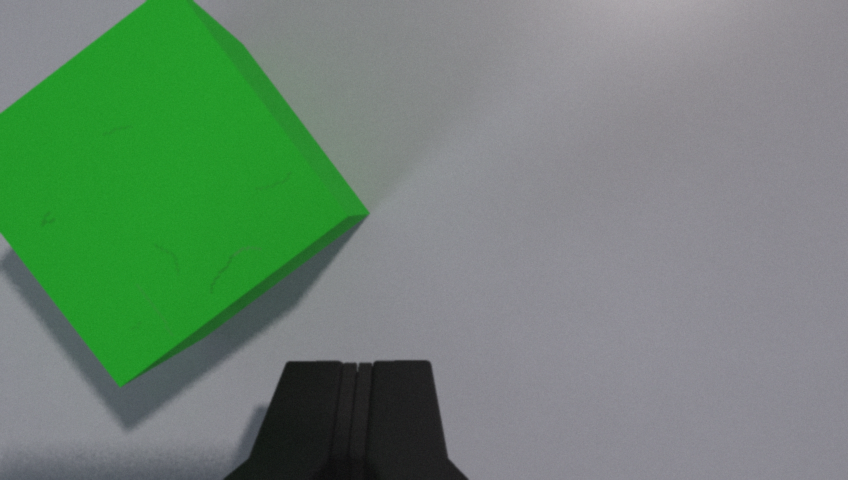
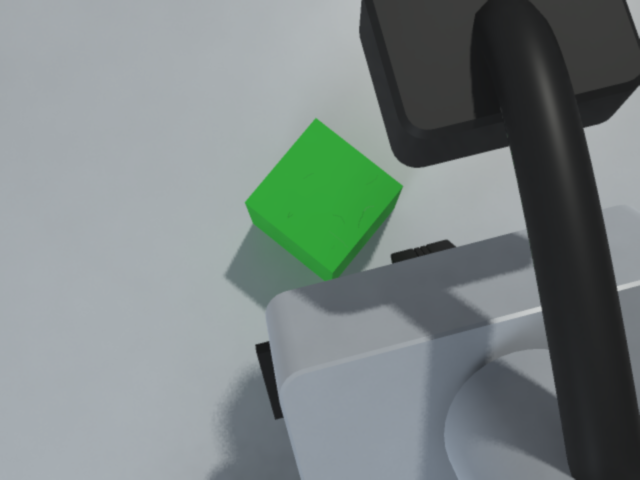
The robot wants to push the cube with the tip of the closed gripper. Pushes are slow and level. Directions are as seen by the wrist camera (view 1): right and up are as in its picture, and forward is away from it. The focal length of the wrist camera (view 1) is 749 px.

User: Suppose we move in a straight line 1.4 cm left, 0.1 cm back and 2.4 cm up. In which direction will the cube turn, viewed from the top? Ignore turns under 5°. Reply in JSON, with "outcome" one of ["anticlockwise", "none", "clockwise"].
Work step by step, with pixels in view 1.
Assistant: The push goes from (360, 398) to (261, 236).
In view 1, it goes mostly up.
The center of mass is at (191, 190). Projected to the push's height, it's at (171, 188).
The push's line passes right of the center of mass.
Pushing up, right of the center of mass, turns it counterclockwise.
Answer: {"outcome": "anticlockwise"}

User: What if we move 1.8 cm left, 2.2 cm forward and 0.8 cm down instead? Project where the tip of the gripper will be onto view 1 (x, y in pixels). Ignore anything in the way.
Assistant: (271, 418)

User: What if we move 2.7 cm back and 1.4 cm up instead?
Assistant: (340, 320)

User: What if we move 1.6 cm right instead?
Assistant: (468, 398)

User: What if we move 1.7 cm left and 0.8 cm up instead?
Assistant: (246, 344)
